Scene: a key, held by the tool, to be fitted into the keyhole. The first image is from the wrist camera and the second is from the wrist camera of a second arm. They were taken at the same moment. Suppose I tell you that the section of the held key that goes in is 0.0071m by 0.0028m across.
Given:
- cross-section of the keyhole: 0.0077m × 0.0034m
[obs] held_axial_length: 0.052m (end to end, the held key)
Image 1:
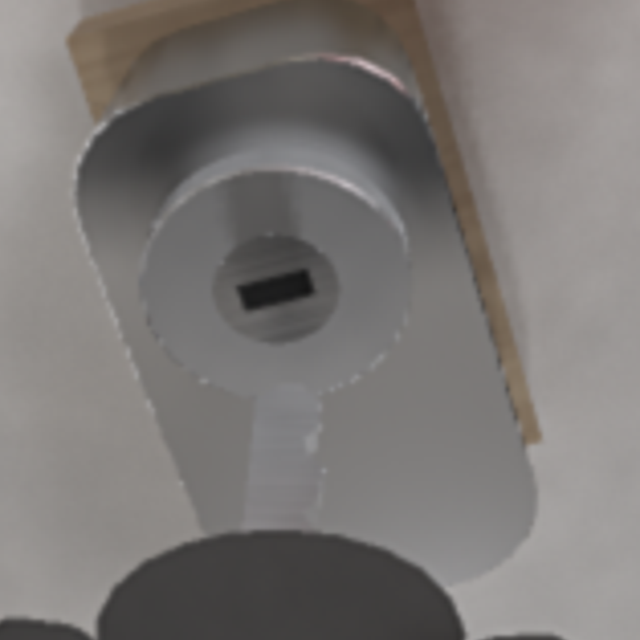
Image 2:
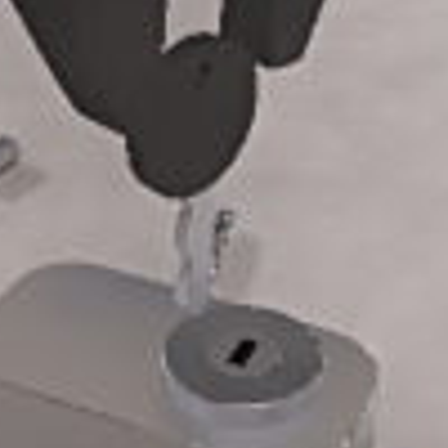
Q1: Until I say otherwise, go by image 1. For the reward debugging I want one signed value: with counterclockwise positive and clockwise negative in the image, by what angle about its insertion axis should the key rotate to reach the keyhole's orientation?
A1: 18°
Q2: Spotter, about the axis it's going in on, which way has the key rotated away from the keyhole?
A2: Clockwise
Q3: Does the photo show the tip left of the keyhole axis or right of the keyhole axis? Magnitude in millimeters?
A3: Right, 2 mm
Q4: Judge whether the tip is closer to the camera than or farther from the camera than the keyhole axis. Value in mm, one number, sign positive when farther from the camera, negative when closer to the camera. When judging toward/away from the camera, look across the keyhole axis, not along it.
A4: 10
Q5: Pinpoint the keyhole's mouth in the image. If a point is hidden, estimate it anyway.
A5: [275, 290]
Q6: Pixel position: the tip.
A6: [291, 396]
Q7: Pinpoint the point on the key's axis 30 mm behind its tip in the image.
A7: [283, 579]
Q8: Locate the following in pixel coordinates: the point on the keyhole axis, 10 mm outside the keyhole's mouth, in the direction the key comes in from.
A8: [272, 335]
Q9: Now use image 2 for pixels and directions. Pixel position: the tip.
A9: [192, 310]
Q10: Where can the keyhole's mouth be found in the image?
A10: [242, 352]
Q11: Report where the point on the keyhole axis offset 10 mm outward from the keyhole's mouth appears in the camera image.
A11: [244, 307]
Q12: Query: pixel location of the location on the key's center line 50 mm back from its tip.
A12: [194, 53]
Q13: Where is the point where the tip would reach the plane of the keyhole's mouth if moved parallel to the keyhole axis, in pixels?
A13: [192, 332]
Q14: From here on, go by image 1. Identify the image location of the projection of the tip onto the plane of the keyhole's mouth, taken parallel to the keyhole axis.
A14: [292, 372]
